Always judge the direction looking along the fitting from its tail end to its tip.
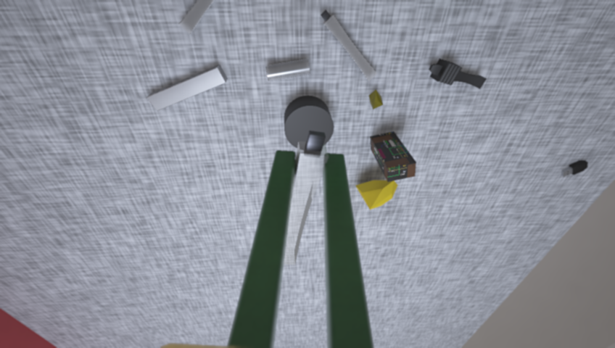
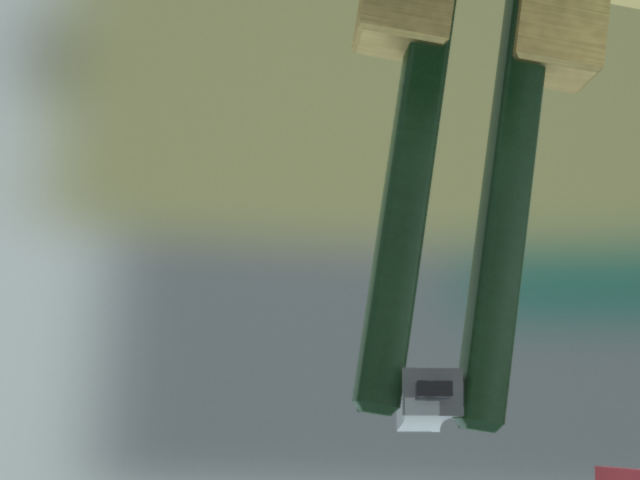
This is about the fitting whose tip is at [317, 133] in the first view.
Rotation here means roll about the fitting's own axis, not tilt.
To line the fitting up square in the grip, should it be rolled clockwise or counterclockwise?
counterclockwise

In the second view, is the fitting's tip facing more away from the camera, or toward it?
toward
